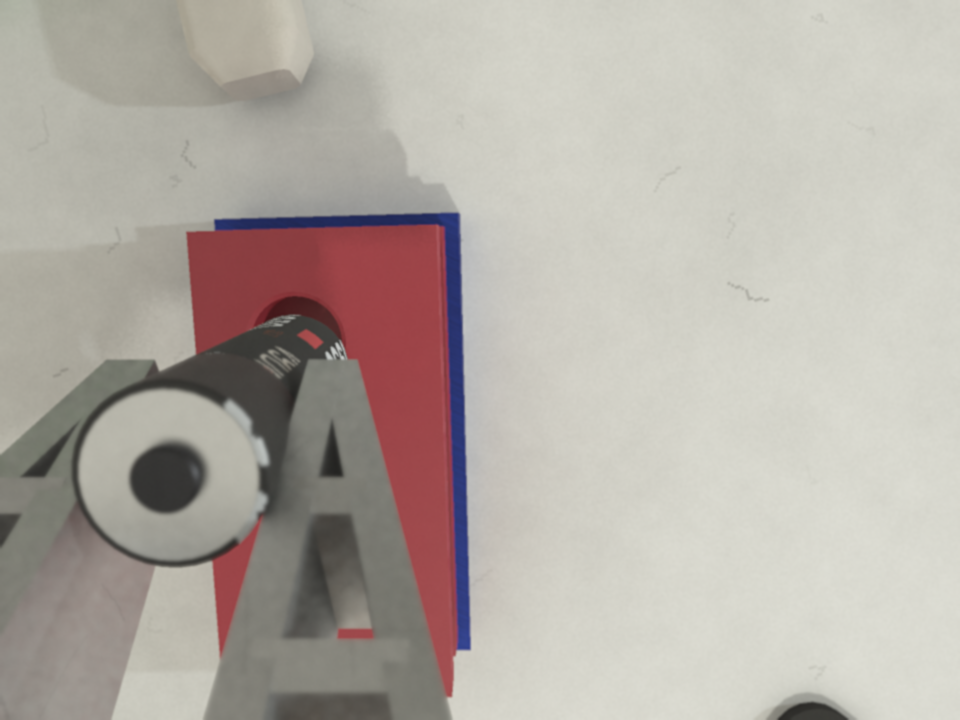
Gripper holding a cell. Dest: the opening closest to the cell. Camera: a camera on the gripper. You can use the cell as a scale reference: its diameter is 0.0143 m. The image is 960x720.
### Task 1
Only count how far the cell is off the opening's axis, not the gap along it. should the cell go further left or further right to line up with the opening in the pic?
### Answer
further left
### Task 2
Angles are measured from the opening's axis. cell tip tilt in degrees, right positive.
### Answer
-3.5
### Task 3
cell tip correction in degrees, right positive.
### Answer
3.5
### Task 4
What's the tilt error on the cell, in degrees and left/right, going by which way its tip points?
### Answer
3.5° left
